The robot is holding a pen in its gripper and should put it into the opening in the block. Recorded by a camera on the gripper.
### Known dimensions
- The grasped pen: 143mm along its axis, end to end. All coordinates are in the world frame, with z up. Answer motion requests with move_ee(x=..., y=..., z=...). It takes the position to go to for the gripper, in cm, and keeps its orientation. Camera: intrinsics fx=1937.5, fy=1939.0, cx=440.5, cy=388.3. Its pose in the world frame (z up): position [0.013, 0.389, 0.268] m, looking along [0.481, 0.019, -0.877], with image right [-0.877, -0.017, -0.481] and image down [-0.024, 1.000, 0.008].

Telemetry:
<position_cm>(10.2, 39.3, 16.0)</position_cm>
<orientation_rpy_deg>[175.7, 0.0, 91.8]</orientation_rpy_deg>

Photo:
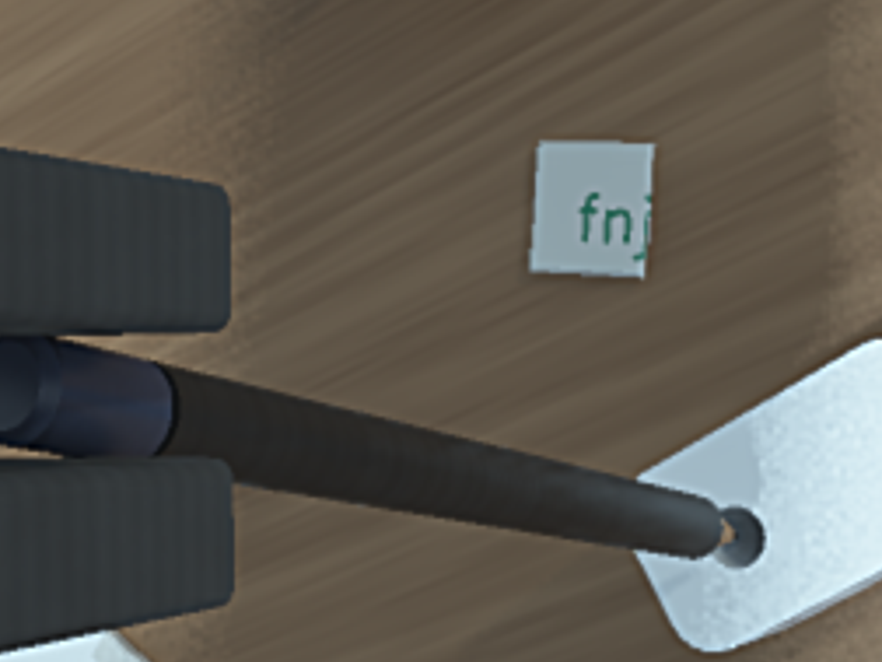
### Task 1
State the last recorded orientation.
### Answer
[175.7, 0.0, 91.8]

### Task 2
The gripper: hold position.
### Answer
move_ee(x=10.2, y=39.3, z=16.0)
